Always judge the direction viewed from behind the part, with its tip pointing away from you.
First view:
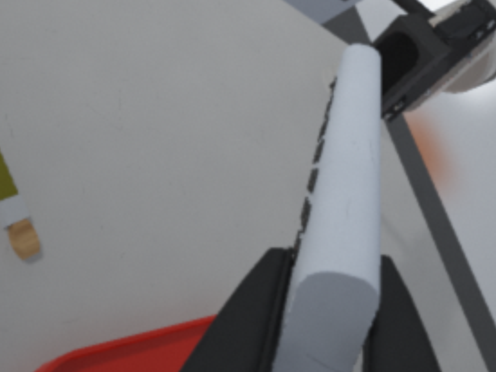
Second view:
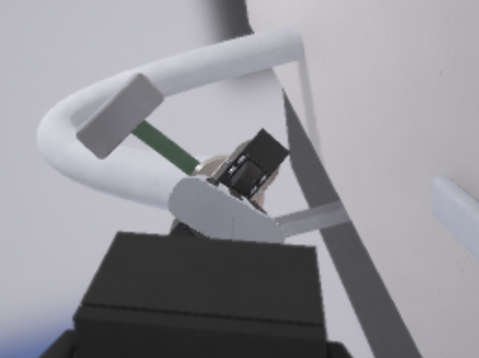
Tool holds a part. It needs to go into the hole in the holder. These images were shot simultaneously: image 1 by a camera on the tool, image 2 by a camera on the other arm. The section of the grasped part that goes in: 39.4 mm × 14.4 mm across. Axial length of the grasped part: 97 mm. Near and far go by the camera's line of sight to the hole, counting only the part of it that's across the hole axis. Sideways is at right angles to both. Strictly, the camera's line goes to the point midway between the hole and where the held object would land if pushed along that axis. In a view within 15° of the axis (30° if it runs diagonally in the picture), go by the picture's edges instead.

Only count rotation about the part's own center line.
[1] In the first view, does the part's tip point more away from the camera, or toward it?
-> Away
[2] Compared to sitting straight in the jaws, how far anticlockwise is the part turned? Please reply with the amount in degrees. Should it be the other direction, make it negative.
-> -12
